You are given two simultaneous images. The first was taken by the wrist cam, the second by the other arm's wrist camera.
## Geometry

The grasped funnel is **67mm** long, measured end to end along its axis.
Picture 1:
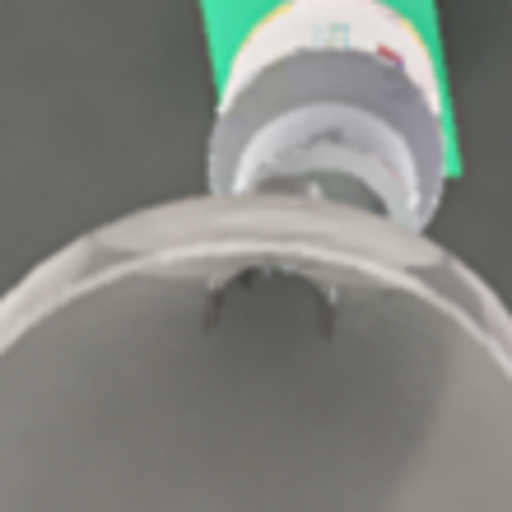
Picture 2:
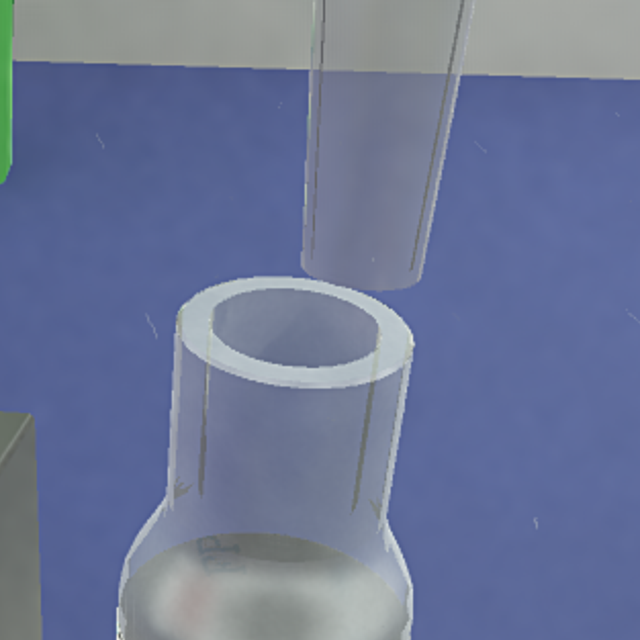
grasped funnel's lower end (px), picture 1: [280, 217]
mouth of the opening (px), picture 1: [324, 235]
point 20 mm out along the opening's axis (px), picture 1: [320, 292]
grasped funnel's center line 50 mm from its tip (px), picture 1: [255, 436]
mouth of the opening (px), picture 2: [295, 325]
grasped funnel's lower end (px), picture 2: [361, 269]
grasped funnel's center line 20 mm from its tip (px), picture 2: [389, 33]
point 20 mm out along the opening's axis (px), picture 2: [318, 116]
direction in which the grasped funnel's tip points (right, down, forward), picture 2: [-0.09, 0.87, 0.48]
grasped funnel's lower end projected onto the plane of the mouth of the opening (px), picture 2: [350, 353]
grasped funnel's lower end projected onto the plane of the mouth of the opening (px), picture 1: [283, 196]
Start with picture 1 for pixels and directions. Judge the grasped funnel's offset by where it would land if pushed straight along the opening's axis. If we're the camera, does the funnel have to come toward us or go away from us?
away from us
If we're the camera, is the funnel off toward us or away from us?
toward us
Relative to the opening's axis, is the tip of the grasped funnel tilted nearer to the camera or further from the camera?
nearer
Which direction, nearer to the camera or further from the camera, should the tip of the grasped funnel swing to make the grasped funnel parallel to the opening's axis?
further
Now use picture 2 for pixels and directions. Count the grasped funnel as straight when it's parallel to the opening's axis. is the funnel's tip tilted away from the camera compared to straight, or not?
no
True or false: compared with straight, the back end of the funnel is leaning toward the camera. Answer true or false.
false
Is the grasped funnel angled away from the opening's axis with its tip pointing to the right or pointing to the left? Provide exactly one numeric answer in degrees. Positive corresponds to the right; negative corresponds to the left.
1
